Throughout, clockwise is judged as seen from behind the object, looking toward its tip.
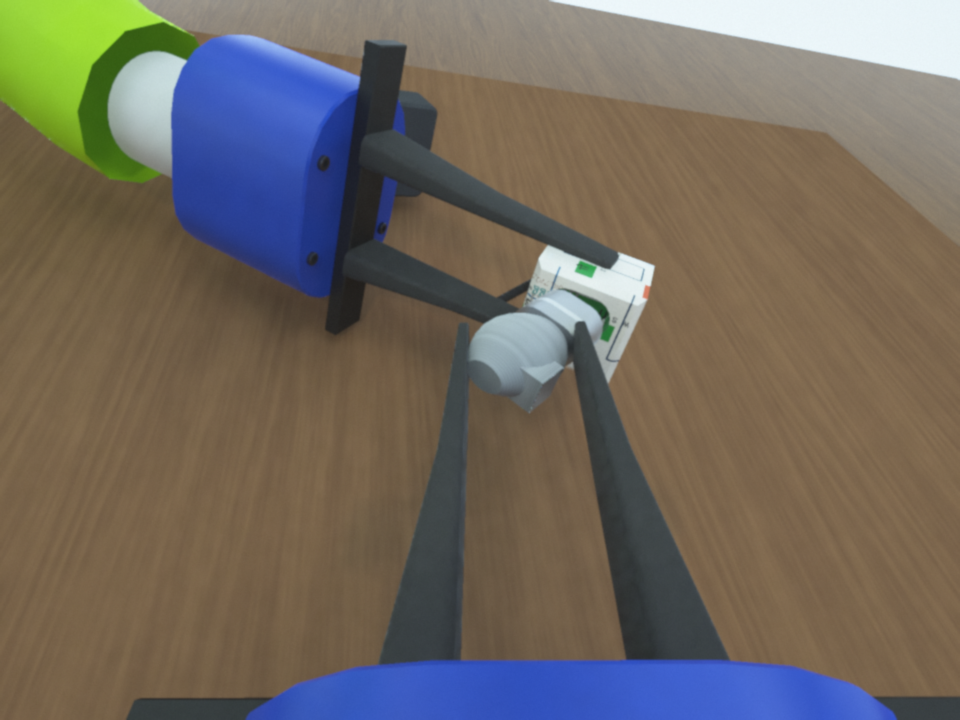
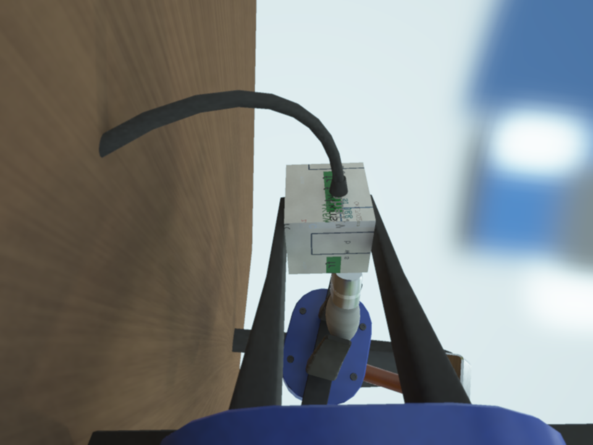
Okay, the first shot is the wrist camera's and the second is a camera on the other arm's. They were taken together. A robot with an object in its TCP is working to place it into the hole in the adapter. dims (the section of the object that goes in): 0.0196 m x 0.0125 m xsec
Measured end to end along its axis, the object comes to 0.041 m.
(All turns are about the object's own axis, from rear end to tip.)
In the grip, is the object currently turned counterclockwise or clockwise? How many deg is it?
21° clockwise
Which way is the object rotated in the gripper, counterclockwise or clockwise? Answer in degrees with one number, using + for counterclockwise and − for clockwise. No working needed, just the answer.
-21
